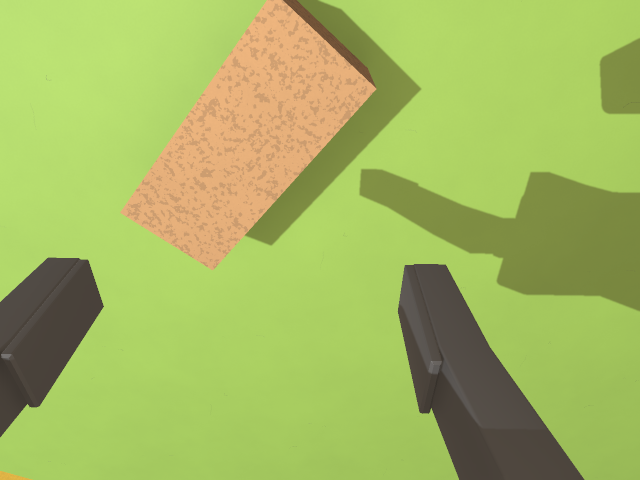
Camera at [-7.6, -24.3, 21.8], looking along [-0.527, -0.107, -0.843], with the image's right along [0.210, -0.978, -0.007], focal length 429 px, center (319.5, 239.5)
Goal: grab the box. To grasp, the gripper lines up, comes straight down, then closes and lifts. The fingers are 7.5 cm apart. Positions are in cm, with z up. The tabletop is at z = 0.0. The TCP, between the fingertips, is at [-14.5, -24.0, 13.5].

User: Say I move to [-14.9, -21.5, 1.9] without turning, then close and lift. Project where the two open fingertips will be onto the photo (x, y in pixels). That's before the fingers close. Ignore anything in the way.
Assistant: [152, 127] and [310, 129]

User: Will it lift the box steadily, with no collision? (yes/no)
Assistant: no

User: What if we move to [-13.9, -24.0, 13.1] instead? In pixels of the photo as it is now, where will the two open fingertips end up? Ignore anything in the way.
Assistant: [102, 253] and [406, 258]

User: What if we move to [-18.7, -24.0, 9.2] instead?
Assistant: [153, 297] and [350, 300]

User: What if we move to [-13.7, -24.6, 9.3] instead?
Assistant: [173, 186] and [407, 190]

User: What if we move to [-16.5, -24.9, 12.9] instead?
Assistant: [144, 329] and [409, 333]

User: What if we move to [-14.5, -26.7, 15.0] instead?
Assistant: [193, 347] and [529, 353]

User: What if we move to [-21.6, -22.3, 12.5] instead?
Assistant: [72, 415] and [288, 418]

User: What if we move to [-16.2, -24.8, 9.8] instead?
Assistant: [172, 257] and [391, 260]
